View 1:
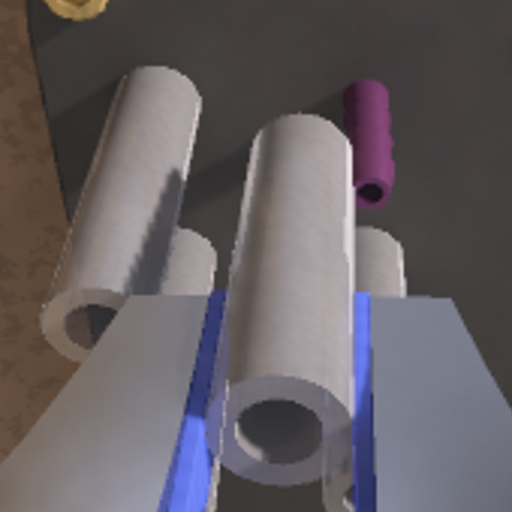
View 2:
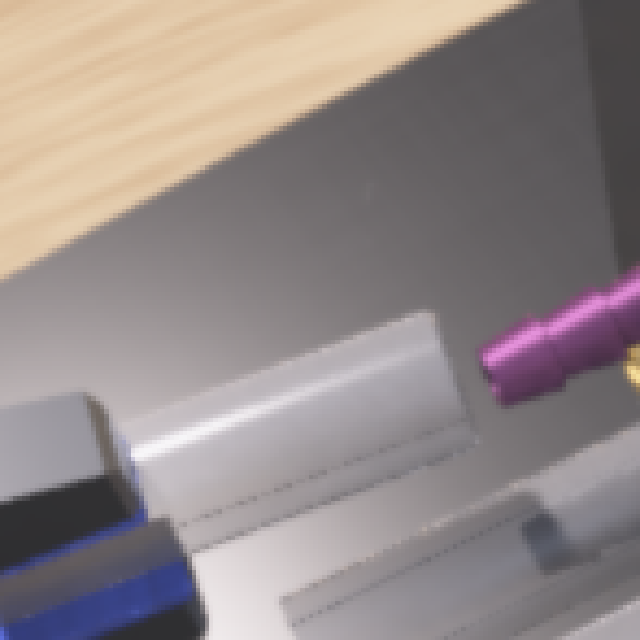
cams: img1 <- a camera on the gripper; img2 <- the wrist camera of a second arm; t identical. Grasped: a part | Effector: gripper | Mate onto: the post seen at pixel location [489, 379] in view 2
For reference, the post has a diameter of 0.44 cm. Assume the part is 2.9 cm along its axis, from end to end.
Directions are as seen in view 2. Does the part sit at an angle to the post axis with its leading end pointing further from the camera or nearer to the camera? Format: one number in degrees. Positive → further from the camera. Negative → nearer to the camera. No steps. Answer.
-4
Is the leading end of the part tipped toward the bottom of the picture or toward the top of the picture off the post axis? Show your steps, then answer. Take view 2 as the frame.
Leading end at (455,378)
10 mm back along its center line: (285,441)
If it were straight, that would be at (291,456)
The difference has a component of 16.4 px toward the top of the picture
At about 18.31 px/mm, that's 16.4 / 18.31 = 0.9 mm
Its rear end leans asin(0.9 / 10) = 5° that way, so its leading end points toward the bottom of the picture
Final answer: down
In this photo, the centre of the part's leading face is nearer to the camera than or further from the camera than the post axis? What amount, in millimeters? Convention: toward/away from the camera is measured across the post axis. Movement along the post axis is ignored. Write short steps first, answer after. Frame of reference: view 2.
View 2: leading end at (455,378), post at (489,379)
View 1: leading end at (301,156), post at (370,193)
Let g be the gap along the axis, d the offset away from view 2's camera, and s the offset downward in view 2
s ≈ -0.8 mm
In view 2 it looks 1.7 mm out along the axis: 0.99 g + 0.12 d = 1.7
In view 1 it looks -5.2 mm across the axis (right is positive): -0.82 d - 0.57 s = -5.2
Solving: g = 0.9 mm, d = 6.9 mm
Final answer: further, 6.9 mm
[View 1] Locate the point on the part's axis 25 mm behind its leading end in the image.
(283,378)
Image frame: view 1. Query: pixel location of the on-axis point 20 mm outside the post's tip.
(378,386)
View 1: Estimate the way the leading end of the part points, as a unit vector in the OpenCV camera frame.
[0.04, -0.47, 0.88]
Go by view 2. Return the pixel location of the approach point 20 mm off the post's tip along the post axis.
(141,546)
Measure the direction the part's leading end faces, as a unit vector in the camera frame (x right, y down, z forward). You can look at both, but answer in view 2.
[0.93, -0.35, 0.15]
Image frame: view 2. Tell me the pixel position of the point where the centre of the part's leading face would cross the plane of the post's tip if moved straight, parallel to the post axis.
(468,371)
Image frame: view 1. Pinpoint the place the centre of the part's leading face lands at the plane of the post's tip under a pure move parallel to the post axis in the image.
(302,150)
